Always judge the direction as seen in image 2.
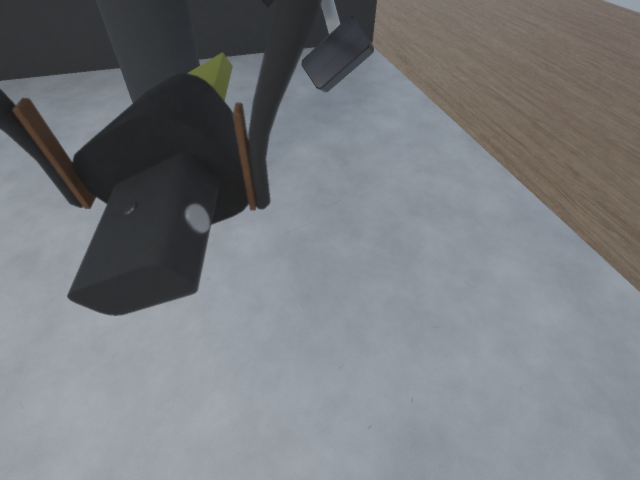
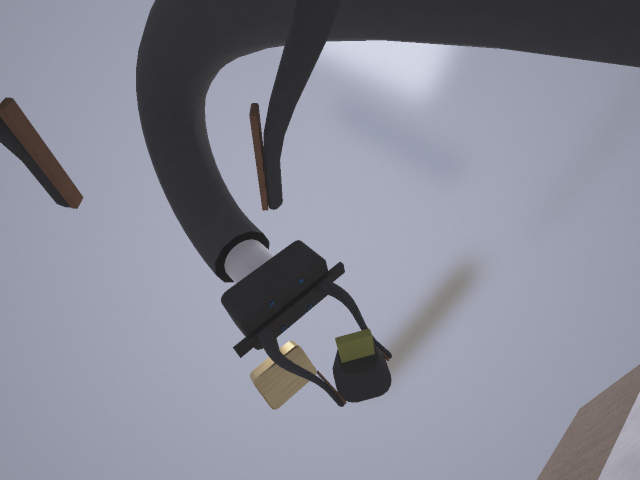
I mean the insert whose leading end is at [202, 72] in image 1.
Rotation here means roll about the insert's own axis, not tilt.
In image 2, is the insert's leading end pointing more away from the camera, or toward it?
toward
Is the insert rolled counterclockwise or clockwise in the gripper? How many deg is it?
29 deg clockwise
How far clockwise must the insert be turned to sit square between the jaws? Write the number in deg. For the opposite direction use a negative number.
-29
